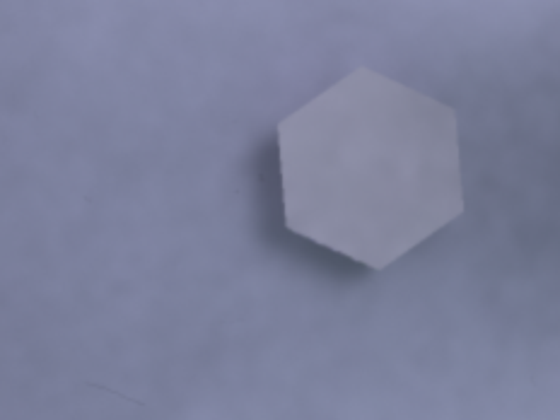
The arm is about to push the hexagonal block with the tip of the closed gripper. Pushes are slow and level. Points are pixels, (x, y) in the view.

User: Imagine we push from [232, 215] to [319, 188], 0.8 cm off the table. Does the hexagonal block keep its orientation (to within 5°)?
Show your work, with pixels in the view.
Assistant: In the view, it goes mostly right.
The center of mass is at [369, 170].
The push's line passes through the center of mass.
Pushing right, through the center of mass, slides it with almost no turn.
Answer: Yes.
